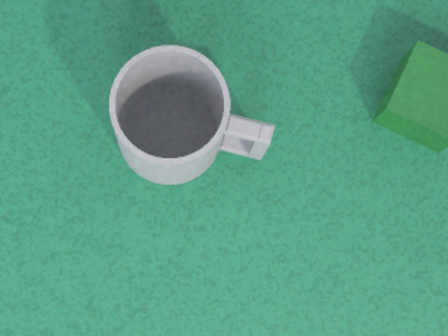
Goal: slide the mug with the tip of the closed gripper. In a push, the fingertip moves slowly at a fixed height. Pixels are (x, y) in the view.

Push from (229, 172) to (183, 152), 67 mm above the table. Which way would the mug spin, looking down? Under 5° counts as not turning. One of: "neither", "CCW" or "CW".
CW
